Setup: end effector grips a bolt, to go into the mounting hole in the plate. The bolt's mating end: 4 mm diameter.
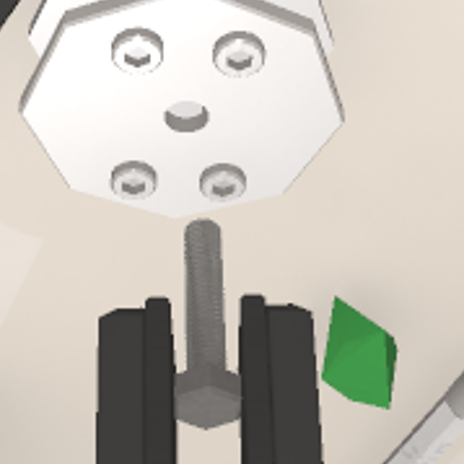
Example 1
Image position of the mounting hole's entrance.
(186, 117)
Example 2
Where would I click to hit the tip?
(202, 230)
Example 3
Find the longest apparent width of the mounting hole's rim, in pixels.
45 px
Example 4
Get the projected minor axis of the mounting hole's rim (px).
31 px
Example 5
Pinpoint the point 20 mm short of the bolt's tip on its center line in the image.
(206, 381)
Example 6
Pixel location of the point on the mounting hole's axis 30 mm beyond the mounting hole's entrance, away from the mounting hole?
(190, 316)
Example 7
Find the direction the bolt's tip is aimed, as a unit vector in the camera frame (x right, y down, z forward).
[-0.03, -0.82, 0.57]
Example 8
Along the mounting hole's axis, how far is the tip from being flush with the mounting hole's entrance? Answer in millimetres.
22 mm
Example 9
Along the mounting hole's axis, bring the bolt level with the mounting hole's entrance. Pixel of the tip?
(198, 87)
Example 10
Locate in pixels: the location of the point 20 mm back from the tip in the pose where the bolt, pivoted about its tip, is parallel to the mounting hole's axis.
(207, 391)
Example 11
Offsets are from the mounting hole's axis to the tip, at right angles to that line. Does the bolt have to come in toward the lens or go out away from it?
out
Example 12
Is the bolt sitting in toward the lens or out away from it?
in
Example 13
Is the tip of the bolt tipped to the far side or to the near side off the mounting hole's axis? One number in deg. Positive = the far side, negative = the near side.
5
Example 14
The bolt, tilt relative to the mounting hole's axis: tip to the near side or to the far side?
Far side
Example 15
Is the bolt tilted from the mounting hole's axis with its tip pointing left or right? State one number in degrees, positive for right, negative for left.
0
